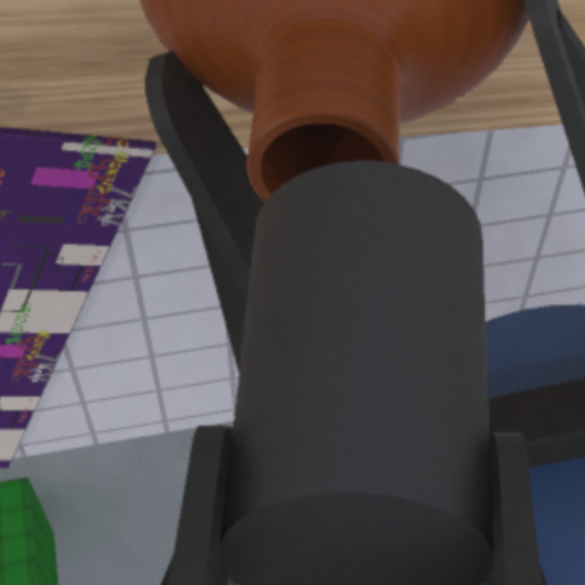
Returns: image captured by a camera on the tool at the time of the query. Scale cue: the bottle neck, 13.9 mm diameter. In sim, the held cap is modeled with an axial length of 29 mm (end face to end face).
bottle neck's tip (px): x=323, y=171
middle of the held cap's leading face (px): x=369, y=237
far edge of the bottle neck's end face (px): x=321, y=226
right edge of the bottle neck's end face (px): x=399, y=175
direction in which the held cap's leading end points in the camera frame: [0.01, -0.77, 0.64]
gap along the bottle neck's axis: 12.4 mm
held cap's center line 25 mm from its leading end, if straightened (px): x=362, y=494
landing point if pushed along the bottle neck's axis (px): x=371, y=138
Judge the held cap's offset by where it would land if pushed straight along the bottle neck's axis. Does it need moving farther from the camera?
Yes.
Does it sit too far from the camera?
No.
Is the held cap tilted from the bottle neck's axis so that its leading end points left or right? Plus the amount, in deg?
0°
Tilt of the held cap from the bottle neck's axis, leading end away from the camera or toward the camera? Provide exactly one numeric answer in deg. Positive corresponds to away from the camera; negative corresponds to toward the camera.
-4
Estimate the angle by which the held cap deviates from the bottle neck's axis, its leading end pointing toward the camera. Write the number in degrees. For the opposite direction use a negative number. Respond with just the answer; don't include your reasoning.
4
